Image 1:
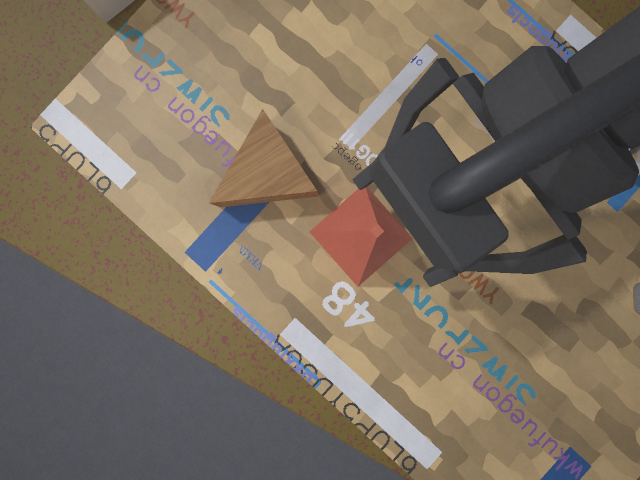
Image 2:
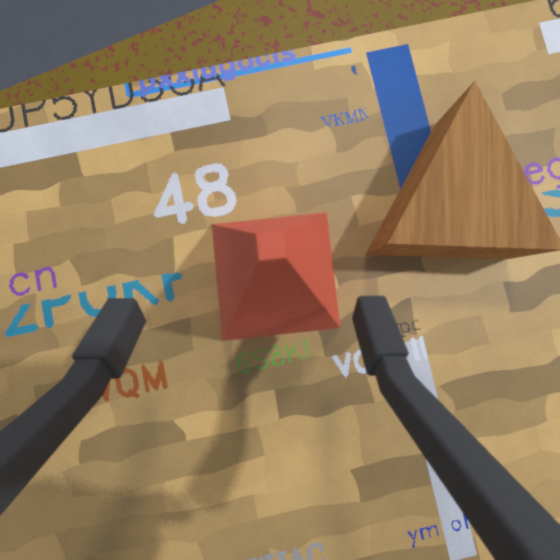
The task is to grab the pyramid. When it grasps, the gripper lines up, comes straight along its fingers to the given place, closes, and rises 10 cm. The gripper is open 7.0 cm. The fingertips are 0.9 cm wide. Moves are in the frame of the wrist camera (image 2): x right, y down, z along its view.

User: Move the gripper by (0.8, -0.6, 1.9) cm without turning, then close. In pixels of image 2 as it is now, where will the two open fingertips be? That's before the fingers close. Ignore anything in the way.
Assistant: (185, 288) and (360, 287)

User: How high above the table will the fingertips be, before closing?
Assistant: 3.0 cm

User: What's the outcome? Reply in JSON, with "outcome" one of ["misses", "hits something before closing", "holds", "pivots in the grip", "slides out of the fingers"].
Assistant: {"outcome": "holds"}
